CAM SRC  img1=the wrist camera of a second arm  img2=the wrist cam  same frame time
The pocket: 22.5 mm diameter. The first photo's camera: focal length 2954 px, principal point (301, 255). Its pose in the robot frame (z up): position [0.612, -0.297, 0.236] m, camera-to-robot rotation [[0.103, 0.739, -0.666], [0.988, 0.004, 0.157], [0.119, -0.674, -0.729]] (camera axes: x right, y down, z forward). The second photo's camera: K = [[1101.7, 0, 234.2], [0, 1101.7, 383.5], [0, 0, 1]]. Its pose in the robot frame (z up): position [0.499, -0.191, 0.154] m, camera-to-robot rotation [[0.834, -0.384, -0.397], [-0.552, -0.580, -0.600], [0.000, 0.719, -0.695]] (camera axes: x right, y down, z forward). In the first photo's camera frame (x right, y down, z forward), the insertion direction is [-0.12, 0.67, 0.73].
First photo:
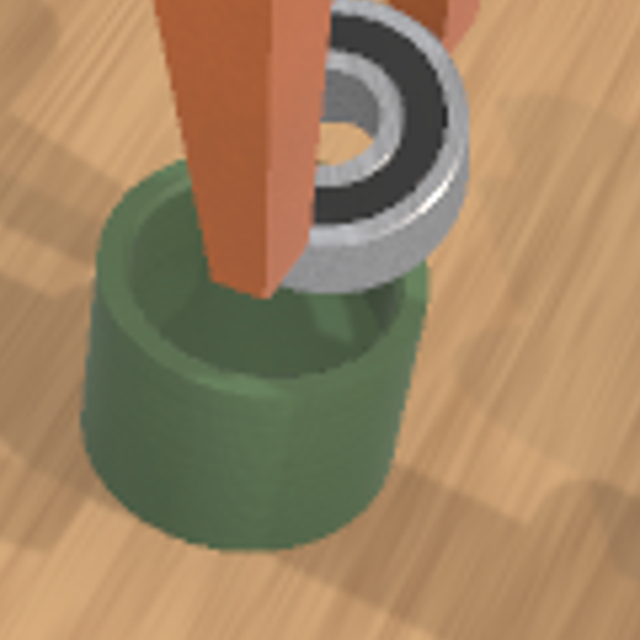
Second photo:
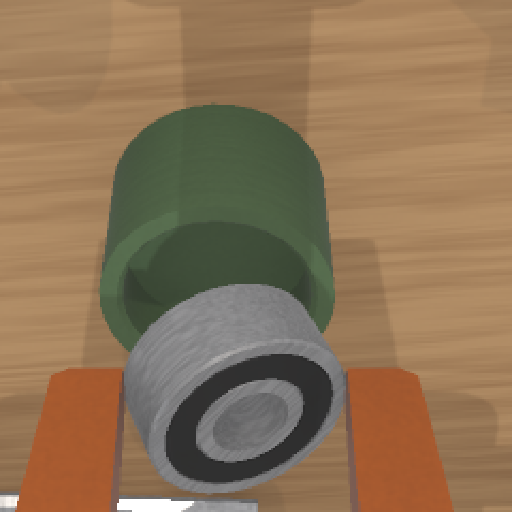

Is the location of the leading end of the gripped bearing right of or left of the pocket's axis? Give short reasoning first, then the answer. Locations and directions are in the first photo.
Leading end at (332, 168), pocket at (264, 268)
Gap along the axis ≈ 15.0 mm
Pushed straight in, it lands at (309, 295)
Its miss has a component of 48.7 px right
Scale that way ≈ 12.11 px/mm
Offset = 48.7 / 12.11 = 4.0 mm
Answer: right
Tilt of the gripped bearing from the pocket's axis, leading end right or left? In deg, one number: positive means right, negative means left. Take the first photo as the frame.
+7
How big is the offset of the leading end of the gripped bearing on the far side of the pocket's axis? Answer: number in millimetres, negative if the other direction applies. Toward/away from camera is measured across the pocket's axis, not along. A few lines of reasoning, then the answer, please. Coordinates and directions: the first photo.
The first photo: leading end at (332, 168), pocket at (264, 268)
The second photo: leading end at (219, 364), pocket at (217, 301)
Let g be the gap along the axis, d the offset away from the first photo's camera, and s the offset to the right in the first photo
s ≈ 4.0 mm
In the first photo it looks 8.7 mm out along the axis: 0.68 g + 0.73 d - 0.01 s = 8.7
In the second photo it looks 0.4 mm across the axis (right is positive): -0.93 d - 0.37 s = 0.4
Solving: g = 15.0 mm, d = -2.0 mm
Answer: -2.0
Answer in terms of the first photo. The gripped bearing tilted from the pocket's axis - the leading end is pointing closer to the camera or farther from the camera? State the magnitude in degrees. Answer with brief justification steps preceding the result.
If it were straight, the gripped bearing would be seen about 45° from end-on
It's seen about 26° from end-on
Its tail end leans 45 - 26 = 19° closer to the camera, so its leading end points farther from the camera
Answer: 19° farther
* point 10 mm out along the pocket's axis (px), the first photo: (278, 185)
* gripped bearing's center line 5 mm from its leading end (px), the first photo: (329, 139)
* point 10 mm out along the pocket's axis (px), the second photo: (216, 360)
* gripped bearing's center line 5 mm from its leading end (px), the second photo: (236, 396)
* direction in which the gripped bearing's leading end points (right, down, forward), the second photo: [-0.36, -0.67, 0.65]
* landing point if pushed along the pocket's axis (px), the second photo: (221, 272)
